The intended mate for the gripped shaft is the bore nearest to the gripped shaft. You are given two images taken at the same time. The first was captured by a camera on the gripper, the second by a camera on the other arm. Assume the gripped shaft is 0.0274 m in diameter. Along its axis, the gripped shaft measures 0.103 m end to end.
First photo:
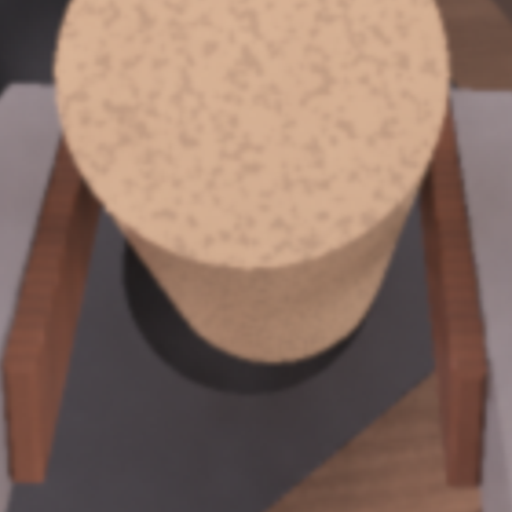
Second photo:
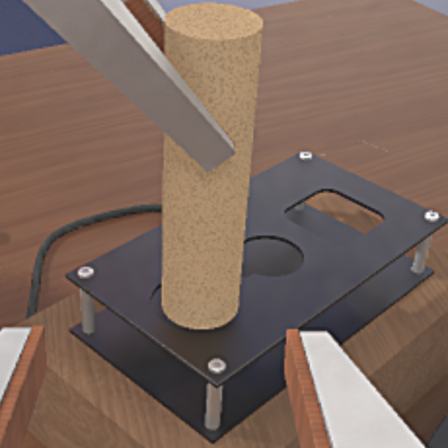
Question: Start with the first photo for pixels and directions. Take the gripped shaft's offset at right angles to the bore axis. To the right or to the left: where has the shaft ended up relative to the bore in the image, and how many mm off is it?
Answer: To the right, 3 mm
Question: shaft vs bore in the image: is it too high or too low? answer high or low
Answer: high
